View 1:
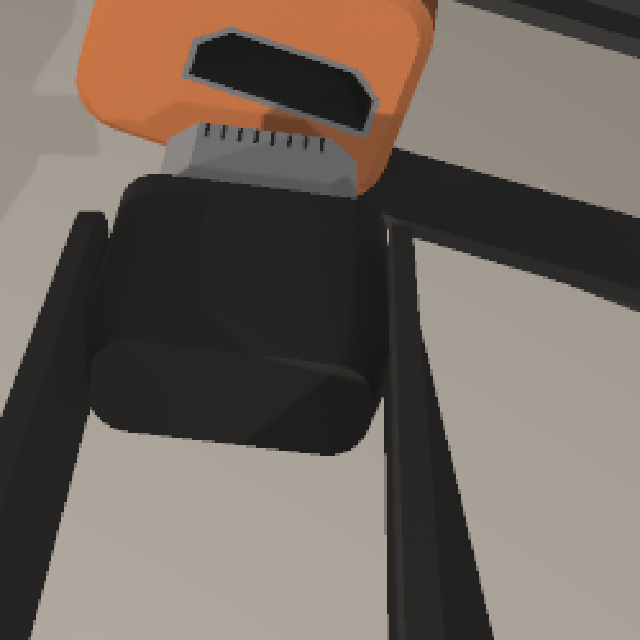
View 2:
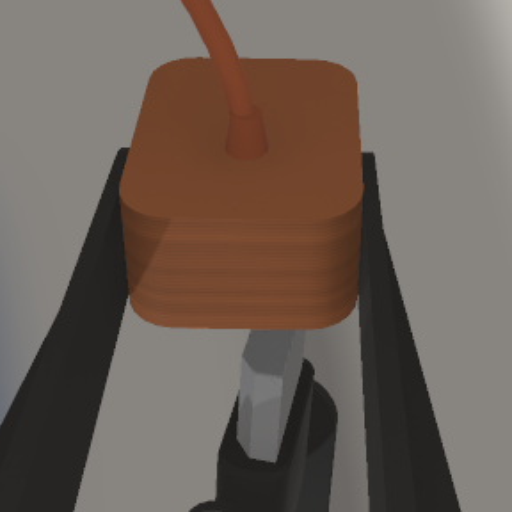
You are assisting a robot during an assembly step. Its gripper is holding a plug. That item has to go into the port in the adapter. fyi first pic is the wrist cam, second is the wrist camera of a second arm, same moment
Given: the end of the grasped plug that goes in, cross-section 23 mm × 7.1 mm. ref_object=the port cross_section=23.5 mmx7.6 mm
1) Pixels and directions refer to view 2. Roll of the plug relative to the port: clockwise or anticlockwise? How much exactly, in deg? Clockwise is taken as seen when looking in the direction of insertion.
10 degrees anticlockwise

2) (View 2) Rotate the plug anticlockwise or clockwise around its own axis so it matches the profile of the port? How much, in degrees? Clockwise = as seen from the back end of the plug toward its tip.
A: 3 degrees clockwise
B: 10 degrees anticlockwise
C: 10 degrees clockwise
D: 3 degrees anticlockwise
C

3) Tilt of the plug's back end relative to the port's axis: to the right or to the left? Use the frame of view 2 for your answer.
left

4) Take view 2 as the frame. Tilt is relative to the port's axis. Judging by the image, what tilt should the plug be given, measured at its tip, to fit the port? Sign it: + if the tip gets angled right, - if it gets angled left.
-4°

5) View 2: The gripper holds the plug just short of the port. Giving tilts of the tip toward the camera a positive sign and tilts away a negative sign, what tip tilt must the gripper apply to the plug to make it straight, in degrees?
+4°
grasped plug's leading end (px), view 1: (262, 155)
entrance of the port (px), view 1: (284, 78)
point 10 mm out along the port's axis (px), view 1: (273, 115)
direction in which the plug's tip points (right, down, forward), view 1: [0.01, -0.44, 0.90]
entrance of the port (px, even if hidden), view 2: (248, 260)
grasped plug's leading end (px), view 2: (275, 325)
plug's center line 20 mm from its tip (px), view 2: (268, 419)
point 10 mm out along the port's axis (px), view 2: (249, 309)
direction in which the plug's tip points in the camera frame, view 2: [0.08, -0.89, -0.44]
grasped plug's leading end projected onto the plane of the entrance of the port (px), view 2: (275, 262)
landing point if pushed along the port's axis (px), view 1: (277, 105)
